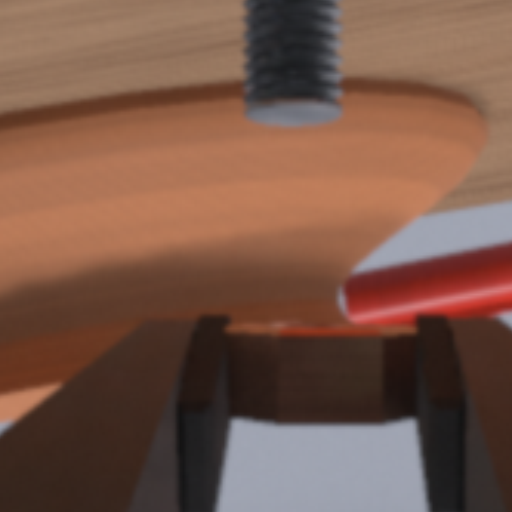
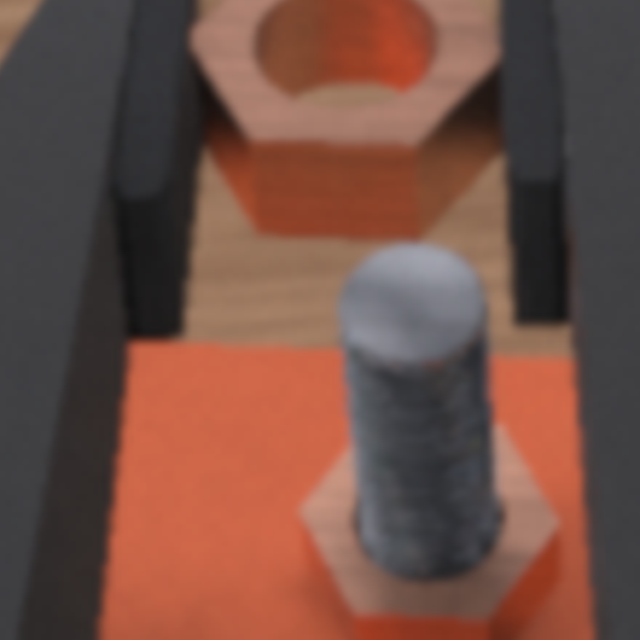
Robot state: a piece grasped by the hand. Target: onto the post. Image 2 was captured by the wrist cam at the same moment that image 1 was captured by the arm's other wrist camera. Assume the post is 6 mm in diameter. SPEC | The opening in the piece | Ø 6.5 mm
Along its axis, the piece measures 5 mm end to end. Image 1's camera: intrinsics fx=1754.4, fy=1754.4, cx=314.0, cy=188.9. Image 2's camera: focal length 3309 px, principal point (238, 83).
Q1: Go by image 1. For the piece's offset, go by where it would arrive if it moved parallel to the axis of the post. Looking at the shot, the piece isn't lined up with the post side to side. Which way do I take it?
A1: Left
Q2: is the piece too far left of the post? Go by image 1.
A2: no
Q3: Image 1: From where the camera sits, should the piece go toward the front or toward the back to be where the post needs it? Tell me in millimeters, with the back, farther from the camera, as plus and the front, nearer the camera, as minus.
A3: +1.9 mm
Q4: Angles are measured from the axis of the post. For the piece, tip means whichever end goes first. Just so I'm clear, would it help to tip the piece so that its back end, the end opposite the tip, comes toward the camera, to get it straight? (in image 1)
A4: Yes
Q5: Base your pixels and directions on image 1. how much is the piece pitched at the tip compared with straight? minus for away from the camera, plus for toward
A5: +7.3°
